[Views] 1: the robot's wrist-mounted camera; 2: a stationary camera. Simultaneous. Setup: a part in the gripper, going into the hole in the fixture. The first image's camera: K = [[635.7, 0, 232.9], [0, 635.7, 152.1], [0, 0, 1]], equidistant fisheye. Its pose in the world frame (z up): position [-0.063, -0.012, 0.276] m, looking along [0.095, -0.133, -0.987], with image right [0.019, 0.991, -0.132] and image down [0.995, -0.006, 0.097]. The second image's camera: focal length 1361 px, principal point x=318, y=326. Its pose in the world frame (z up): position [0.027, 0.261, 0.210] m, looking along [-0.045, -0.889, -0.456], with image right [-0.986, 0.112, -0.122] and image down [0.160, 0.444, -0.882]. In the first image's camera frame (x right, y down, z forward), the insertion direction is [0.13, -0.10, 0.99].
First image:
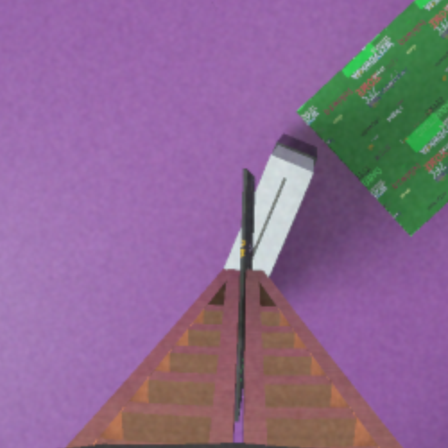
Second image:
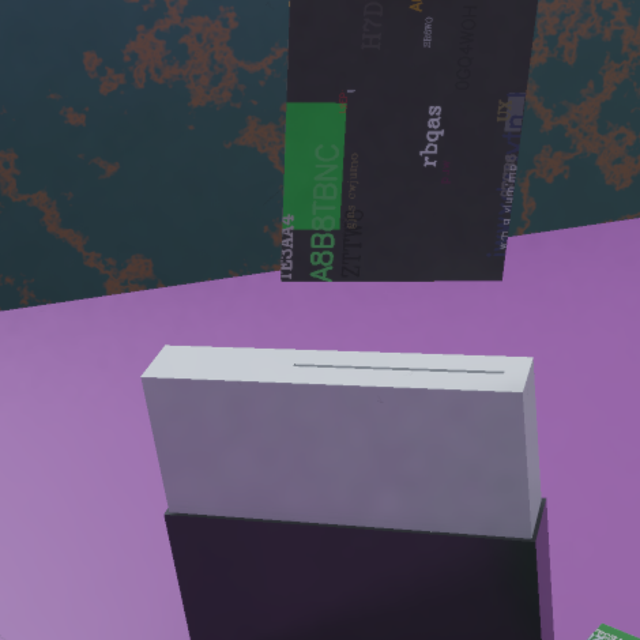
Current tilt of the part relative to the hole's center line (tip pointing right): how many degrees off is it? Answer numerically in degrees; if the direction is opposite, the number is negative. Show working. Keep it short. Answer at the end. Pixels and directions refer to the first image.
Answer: Tip at x=251, y=256
50 mm back along its center line: x=246, y=276
If it were straight, that would be at x=232, y=305
The difference has a component of 14.3 px right
At about 3.78 px/mm, that's 14.3 / 3.78 = 3.8 mm
Its rear end leans asin(3.8 / 50) = 4° that way, so its tip points left
=> -4

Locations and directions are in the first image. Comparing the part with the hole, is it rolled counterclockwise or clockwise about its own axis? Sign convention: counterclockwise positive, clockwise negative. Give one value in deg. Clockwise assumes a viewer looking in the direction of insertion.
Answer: 21

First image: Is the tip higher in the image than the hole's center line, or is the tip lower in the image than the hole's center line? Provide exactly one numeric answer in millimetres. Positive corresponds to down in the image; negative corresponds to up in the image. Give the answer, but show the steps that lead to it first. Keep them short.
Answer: Tip at x=251, y=256, hole at x=257, y=243
Gap along the axis ≈ 24.5 mm
Pushed straight in, it lands at x=258, y=240
Its miss has a component of 3.2 px up in the image
Scale that way ≈ 2.57 px/mm
Offset = 3.2 / 2.57 = 1.2 mm
=> -1.2

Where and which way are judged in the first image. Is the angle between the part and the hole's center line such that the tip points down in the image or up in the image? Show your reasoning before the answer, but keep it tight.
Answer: Tip at x=251, y=256
50 mm back along its center line: x=246, y=276
If it were straight, that would be at x=232, y=305
The difference has a component of 28.3 px up in the image
At about 3.59 px/mm, that's 28.3 / 3.59 = 7.9 mm
Its rear end leans asin(7.9 / 50) = 9° that way, so its tip points down in the image
=> Down
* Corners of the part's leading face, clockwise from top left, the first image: x=252, y=181, x=255, y=181, x=250, y=330, x=248, y=330
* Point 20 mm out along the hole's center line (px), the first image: x=252, y=257
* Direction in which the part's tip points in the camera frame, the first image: [0.05, 0.06, 1.00]
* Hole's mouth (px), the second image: x=396, y=368
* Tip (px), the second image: x=392, y=281
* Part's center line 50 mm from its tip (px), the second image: x=407, y=84
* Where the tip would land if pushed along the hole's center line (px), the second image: x=401, y=368
